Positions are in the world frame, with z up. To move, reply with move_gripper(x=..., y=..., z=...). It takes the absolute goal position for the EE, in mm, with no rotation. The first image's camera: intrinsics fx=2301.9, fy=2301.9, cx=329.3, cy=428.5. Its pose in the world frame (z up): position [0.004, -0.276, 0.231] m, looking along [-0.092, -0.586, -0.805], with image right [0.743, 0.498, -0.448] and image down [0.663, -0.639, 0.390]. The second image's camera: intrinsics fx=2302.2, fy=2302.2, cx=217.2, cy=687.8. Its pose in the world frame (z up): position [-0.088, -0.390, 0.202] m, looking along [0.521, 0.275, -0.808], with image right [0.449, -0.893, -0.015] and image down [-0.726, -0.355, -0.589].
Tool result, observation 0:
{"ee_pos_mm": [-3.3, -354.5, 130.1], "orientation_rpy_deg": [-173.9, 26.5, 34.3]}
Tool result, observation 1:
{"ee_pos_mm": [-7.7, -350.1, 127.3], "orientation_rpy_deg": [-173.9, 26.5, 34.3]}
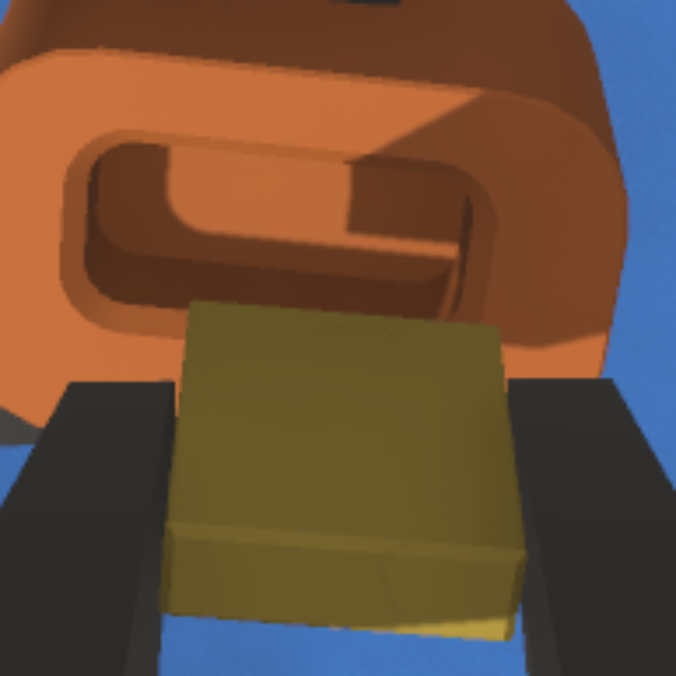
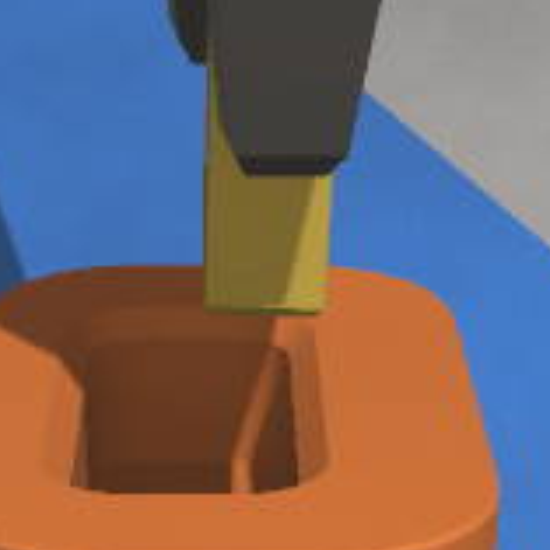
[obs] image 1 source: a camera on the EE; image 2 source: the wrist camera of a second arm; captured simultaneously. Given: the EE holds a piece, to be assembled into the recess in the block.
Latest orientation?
[-173.9, 26.5, 34.3]
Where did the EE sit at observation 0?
[-3.3, -354.5, 130.1]
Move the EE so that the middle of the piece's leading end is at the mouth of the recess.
move_gripper(x=-14.9, y=-349.6, z=124.6)
